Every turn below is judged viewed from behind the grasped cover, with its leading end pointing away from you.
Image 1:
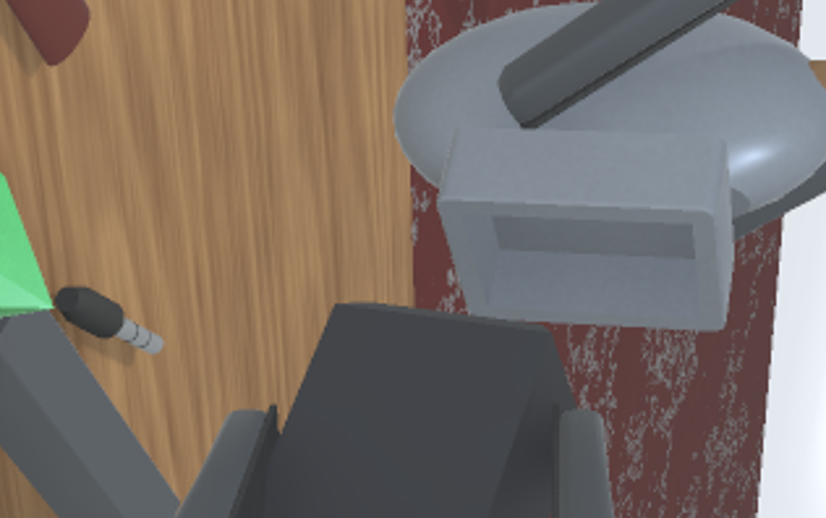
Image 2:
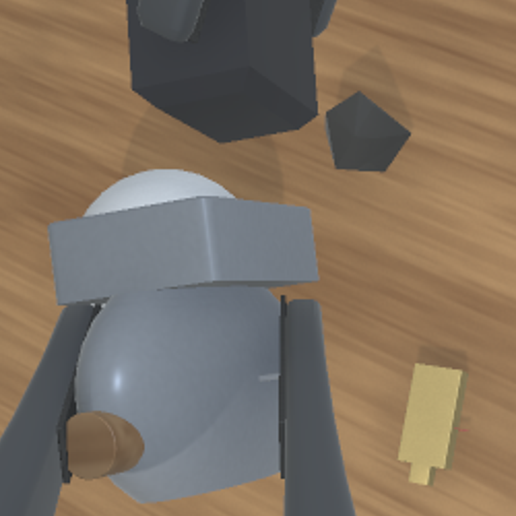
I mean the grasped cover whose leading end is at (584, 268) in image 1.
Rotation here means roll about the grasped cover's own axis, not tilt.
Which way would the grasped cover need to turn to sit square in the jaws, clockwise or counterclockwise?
clockwise
